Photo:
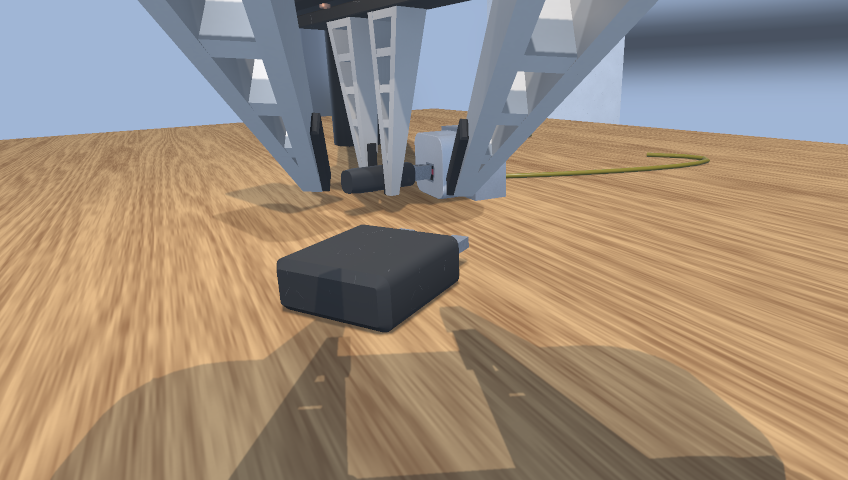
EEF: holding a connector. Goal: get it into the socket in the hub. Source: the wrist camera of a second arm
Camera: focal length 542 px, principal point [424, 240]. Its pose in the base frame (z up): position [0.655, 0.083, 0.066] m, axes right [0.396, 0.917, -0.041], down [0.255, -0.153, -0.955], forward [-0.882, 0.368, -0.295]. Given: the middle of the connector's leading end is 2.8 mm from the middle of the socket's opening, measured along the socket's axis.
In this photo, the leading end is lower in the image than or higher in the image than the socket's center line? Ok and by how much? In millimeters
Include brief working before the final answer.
Leading end at [426, 171], socket at [430, 172]
Gap along the axis ≈ 2.8 mm
Pushed straight in, it lands at [431, 170]
Its miss has a component of 1.3 px toward the top of the picture
Scale that way ≈ 1.89 px/mm
Offset = 1.3 / 1.89 = 0.7 mm
Final answer: higher, 0.7 mm
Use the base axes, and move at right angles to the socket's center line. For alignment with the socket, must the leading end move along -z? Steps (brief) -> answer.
Move toward the bottom of the picture ≈ 0.7 mm, along [0.19, 0.00, -0.98]
Move to the far side ≈ 2.1 mm, along [-0.98, 0.00, -0.19]
z: 0.7 × -0.98 + 2.1 × -0.19 = -1.1 mm
Final answer: yes
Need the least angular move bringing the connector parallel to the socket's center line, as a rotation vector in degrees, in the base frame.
[2, 0, -17]
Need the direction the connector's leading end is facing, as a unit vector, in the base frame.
[-0.29, 0.96, -0.04]
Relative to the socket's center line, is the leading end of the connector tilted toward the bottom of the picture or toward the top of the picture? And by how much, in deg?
up, 1°
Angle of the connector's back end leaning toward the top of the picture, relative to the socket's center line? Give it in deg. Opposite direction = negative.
-1
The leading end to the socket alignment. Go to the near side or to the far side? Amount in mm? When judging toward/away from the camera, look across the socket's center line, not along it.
far side, 2.1 mm
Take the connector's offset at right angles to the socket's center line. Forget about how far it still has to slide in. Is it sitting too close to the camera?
Yes
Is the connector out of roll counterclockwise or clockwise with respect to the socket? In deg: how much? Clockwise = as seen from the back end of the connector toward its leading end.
Can't tell exactly from this view: somewhere between 22° clockwise and 9° counterclockwise. A closer look or another angle would help.
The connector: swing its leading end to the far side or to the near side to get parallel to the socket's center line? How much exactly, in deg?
near side, 17°
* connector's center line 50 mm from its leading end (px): [346, 182]
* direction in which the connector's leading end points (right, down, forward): [0.76, -0.18, 0.62]
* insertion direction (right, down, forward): [0.92, -0.15, 0.37]
